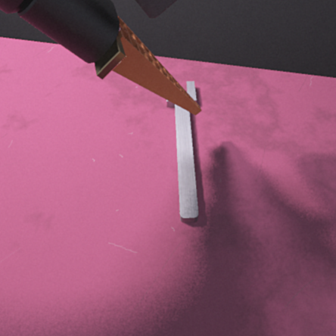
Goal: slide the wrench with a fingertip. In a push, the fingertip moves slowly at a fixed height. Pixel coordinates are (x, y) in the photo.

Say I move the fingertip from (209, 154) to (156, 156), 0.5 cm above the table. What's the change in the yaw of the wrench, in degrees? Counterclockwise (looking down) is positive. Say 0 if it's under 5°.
-28
